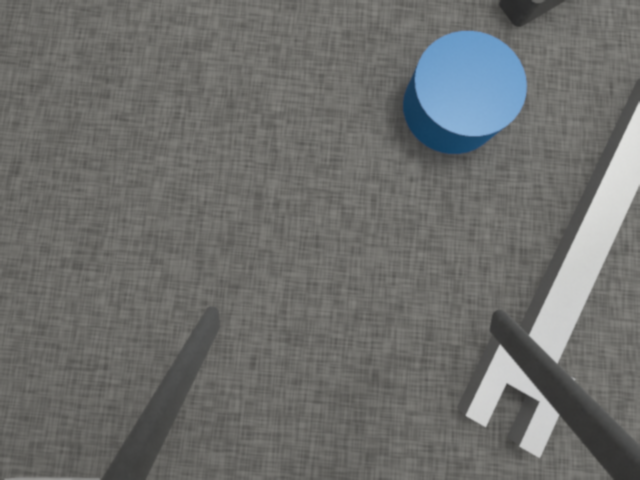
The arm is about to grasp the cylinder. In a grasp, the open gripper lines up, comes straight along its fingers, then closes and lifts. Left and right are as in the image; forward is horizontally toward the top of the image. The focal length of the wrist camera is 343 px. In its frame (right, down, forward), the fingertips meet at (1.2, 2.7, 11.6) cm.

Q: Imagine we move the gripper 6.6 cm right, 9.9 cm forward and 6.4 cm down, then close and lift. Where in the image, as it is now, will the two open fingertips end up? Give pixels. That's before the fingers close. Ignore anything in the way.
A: (377, 124) and (539, 127)

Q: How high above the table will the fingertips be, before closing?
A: 1.6 cm

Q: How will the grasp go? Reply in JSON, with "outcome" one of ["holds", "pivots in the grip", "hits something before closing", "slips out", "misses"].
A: {"outcome": "slips out"}

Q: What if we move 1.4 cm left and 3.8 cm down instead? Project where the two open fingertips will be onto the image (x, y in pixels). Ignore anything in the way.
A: (212, 308) and (415, 310)

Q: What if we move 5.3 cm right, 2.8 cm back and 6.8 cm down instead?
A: (354, 357) and (527, 359)
